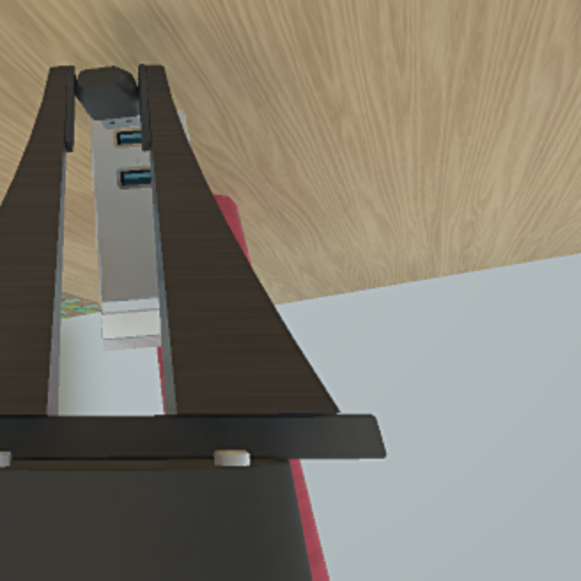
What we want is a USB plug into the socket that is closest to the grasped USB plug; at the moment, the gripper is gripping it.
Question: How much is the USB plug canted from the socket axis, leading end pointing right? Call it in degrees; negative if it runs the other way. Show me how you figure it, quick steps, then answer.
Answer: Leading end at (123, 121)
30 mm back along its center line: (102, 83)
If it were straight, that would be at (125, 66)
The difference has a component of 21.7 px left
At about 3.67 px/mm, that's 21.7 / 3.67 = 5.9 mm
Its rear end leans asin(5.9 / 30) = 11° that way, so its leading end points right
Final answer: 11
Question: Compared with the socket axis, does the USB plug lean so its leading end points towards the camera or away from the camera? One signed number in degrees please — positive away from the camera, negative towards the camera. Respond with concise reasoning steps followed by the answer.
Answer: Leading end at (123, 121)
30 mm back along its center line: (102, 83)
If it were straight, that would be at (125, 66)
The difference has a component of 16.2 px towards the camera
At about 3.02 px/mm, that's 16.2 / 3.02 = 5.4 mm
Its rear end leans asin(5.4 / 30) = 10° that way, so its leading end points away from the camera
Final answer: 10
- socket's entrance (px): (134, 137)
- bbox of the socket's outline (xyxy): [115, 129, 154, 145]
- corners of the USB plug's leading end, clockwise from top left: (105, 116), (141, 112), (142, 126), (105, 129)
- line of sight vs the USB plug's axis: 23°
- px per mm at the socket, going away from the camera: 2.7
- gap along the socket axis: 10.4 mm
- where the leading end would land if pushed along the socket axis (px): (123, 136)
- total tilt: 15°
